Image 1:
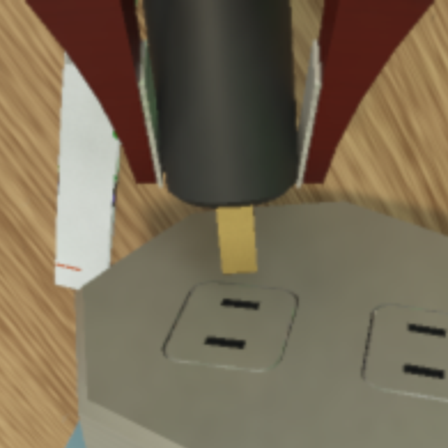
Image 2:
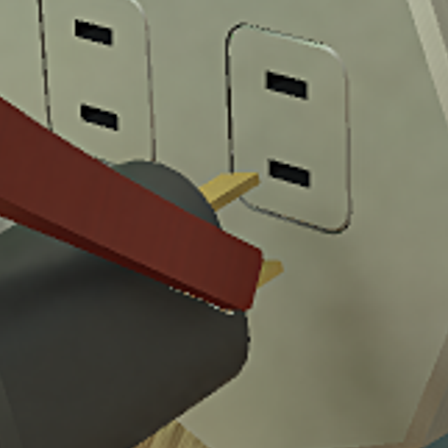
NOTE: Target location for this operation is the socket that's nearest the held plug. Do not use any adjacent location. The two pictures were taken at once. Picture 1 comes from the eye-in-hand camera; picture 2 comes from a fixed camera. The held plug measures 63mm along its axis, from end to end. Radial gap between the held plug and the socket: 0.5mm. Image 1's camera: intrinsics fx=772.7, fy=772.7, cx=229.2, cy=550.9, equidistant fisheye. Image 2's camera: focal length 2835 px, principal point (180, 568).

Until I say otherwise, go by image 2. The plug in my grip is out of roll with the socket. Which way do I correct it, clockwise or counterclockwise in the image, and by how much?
Clockwise, by 13°.

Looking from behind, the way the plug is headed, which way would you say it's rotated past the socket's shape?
Counterclockwise.

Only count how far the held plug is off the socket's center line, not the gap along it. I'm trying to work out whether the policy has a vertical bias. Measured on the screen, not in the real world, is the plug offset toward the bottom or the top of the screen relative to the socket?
Bottom

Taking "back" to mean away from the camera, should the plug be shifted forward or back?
forward

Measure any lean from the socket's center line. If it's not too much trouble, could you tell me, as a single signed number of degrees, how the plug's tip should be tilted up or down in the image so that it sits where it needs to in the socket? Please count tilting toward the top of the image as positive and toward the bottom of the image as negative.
-5°

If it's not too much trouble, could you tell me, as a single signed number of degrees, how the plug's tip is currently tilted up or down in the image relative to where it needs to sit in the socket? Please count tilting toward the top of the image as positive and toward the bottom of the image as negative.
+5°

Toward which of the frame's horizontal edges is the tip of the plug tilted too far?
Toward the top edge

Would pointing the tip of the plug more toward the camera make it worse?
No

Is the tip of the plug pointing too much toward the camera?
No

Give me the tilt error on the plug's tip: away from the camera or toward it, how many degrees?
Away from the camera, 2°
